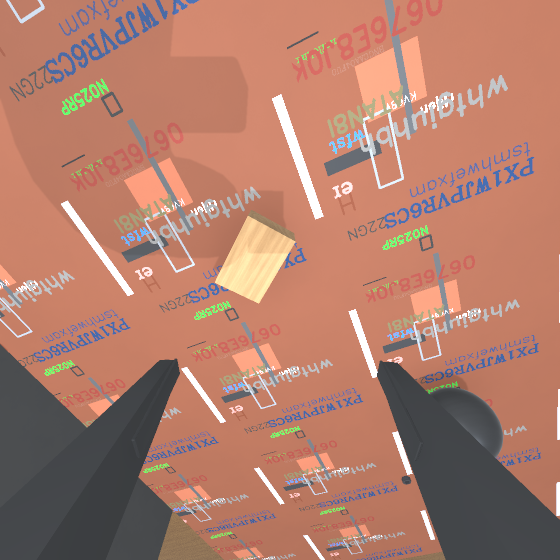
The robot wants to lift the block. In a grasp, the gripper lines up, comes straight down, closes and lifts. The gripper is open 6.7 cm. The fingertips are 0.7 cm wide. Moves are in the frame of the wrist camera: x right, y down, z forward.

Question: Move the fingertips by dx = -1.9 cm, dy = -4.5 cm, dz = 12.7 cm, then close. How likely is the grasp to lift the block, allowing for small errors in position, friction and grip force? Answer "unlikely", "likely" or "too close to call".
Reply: likely
